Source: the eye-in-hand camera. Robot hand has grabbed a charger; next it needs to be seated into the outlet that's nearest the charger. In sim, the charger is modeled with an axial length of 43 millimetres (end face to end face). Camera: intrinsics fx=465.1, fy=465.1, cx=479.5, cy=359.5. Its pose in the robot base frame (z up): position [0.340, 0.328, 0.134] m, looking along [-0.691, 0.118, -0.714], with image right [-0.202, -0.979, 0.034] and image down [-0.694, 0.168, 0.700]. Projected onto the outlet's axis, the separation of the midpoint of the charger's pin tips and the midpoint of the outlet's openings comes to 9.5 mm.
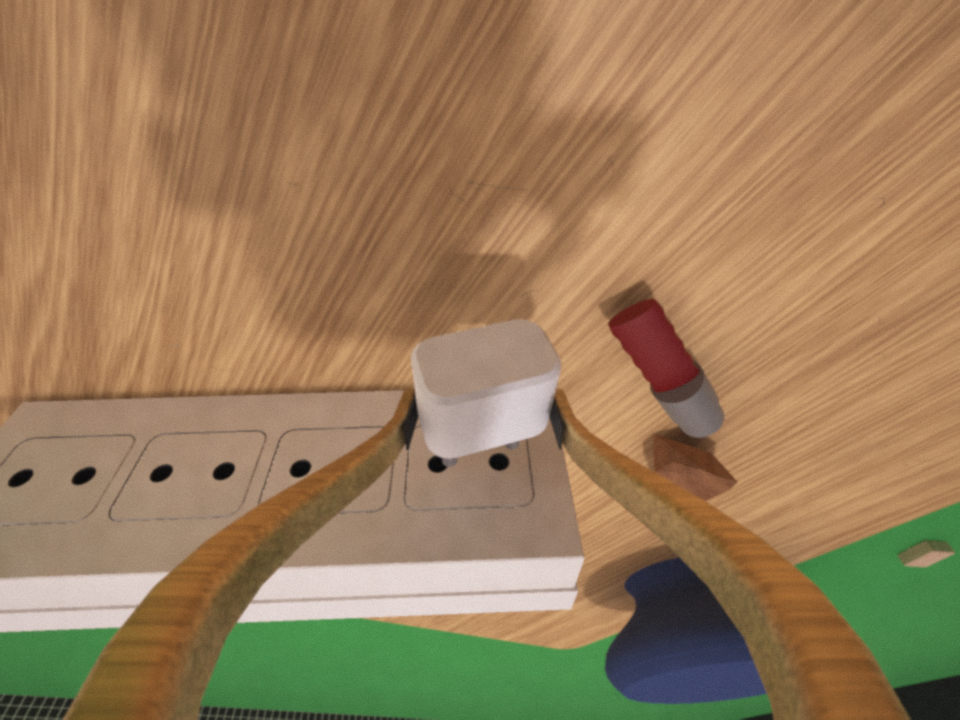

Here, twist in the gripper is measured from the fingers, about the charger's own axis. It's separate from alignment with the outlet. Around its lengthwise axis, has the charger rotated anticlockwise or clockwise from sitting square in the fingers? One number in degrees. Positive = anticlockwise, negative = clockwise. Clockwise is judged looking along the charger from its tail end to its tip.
18

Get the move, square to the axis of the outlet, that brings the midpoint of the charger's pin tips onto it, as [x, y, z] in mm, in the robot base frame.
[0.8, 3.8, -2.8]

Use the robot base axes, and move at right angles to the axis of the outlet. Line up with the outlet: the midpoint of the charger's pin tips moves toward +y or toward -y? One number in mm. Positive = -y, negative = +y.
-3.8

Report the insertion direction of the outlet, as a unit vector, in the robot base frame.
[-0.98, 0.19, 0.00]

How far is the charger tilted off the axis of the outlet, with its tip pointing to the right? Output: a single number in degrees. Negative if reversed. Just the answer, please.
-2

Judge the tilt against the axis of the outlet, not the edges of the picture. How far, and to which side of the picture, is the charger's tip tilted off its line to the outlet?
2° to the left

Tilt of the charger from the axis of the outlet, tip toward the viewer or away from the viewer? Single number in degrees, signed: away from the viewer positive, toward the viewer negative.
5

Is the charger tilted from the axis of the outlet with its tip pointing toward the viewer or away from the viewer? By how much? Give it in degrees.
5° away

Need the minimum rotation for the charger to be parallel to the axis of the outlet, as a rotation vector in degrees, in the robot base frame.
[1, 5, 2]

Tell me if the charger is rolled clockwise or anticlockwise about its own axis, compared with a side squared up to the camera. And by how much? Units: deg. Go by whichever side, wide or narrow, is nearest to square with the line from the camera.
21° anticlockwise

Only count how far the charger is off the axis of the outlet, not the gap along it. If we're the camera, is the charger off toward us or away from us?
toward us

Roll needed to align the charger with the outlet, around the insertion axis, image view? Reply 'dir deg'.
cw 16

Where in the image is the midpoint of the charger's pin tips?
(481, 452)

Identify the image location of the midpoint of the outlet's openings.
(468, 462)

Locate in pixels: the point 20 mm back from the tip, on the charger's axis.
(483, 413)

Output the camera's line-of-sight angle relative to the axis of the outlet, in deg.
33

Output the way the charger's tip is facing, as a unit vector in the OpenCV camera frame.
[-0.02, 0.66, 0.75]

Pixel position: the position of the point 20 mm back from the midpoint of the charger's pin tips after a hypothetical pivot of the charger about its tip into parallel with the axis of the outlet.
(480, 408)

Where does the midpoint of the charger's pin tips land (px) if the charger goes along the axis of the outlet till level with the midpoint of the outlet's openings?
(481, 470)

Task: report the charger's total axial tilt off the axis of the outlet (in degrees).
5

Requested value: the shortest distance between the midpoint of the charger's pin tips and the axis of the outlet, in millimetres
4.8
